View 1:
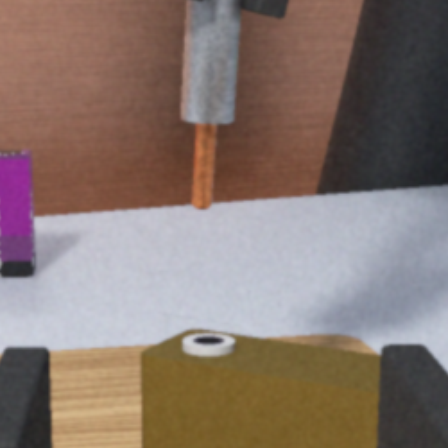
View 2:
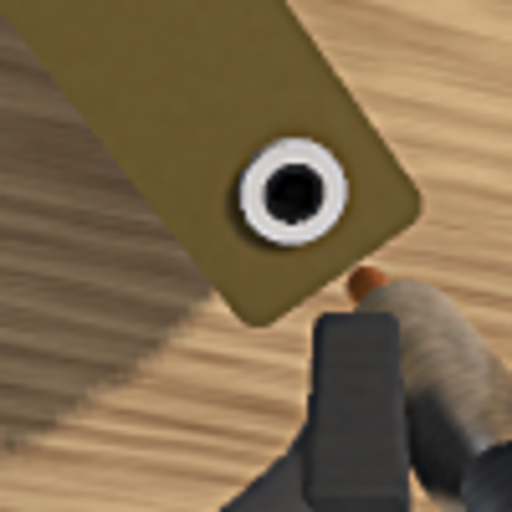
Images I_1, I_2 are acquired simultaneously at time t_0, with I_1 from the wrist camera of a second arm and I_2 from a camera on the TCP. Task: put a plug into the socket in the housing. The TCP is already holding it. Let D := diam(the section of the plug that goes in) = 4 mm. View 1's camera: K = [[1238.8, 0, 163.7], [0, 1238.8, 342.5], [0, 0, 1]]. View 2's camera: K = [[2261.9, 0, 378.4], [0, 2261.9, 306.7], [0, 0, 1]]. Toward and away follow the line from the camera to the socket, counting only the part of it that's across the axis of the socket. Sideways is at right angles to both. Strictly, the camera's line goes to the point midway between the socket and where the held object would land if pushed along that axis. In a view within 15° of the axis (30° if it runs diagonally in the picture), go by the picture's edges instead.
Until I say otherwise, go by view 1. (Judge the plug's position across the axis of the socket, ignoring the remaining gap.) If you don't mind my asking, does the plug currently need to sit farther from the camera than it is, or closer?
farther
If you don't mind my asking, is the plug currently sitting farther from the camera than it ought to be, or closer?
closer
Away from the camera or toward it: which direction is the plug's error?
Toward the camera.
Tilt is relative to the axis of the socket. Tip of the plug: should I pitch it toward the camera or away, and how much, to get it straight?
Toward, 4°
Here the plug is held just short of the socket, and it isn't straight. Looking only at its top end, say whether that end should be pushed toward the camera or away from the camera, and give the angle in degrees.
Away from the camera, 4°
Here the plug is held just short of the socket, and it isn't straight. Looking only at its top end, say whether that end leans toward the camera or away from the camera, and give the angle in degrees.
Toward the camera, 4°
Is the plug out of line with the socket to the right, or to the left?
left
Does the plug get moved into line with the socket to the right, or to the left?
right
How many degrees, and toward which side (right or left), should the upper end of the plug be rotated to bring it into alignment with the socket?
4° to the left
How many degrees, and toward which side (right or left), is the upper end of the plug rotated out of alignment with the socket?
4° to the right
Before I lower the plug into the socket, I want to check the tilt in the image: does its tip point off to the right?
No
